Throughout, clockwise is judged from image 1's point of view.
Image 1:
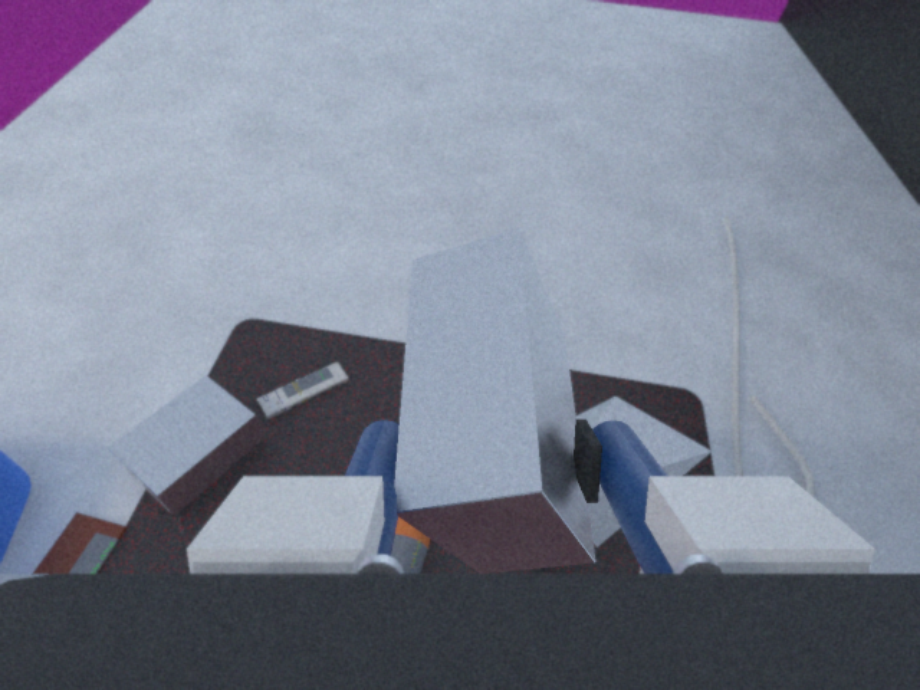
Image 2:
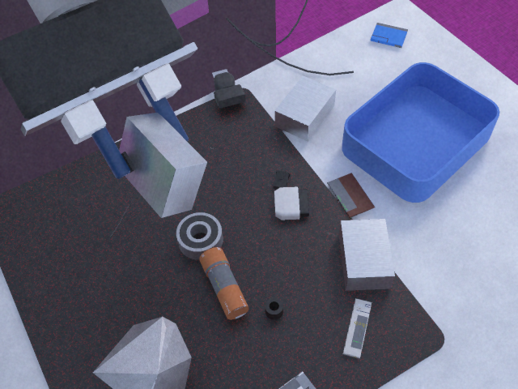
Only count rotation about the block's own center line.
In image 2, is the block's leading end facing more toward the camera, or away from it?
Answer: Toward

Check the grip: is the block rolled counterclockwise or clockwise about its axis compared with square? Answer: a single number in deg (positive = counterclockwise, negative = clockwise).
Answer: 22

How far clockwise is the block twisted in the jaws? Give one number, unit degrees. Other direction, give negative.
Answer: -22

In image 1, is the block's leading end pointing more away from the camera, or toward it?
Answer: Away
